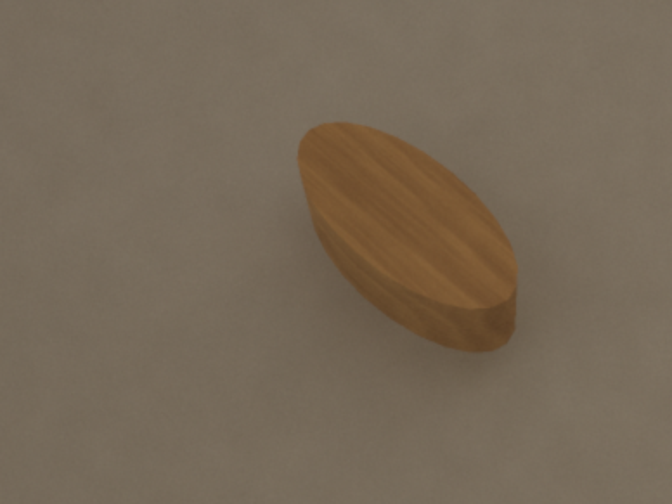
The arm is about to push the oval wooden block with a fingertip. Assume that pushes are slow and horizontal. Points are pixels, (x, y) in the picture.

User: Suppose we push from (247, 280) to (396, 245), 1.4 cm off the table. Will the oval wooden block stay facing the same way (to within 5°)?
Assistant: Yes.
